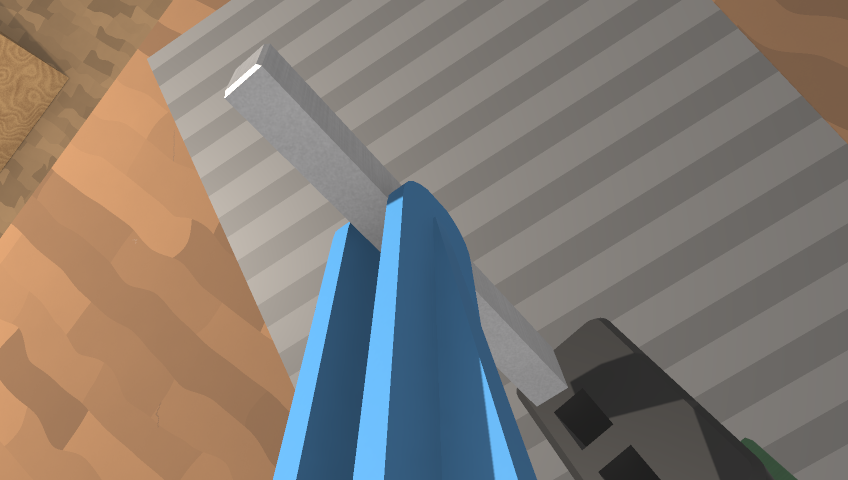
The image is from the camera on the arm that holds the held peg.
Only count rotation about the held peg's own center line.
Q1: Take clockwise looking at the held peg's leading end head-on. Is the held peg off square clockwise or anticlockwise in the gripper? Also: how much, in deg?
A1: 6 degrees clockwise

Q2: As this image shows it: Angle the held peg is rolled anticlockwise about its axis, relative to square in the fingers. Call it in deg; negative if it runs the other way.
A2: 6

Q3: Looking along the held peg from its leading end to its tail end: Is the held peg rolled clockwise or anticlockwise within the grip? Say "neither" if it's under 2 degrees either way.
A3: Clockwise
